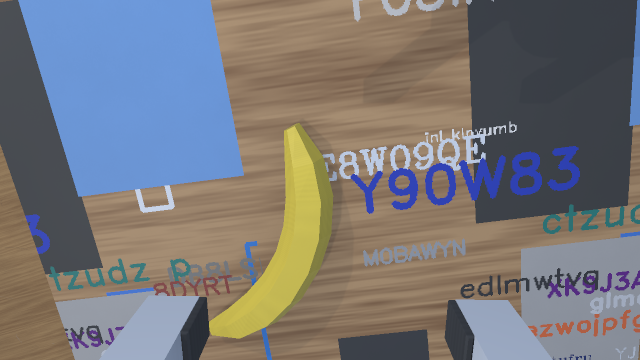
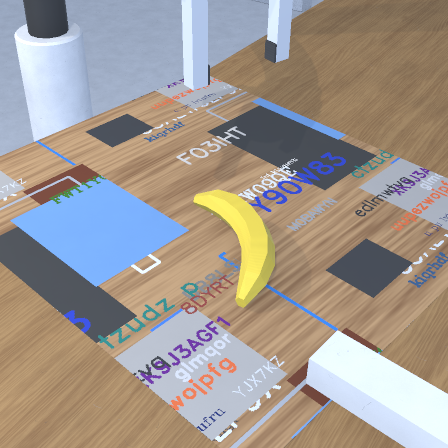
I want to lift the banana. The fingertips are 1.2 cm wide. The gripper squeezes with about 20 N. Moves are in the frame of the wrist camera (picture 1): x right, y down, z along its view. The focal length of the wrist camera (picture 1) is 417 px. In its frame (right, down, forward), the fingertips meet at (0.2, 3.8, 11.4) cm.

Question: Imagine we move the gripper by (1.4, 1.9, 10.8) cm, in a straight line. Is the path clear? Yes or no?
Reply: Yes

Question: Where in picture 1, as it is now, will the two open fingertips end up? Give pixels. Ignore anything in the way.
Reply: (287, 286) and (409, 287)

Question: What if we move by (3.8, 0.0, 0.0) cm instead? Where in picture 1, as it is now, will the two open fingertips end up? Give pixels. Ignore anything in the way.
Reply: (344, 315) and (583, 318)

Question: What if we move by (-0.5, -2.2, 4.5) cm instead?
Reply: (226, 220) and (396, 222)
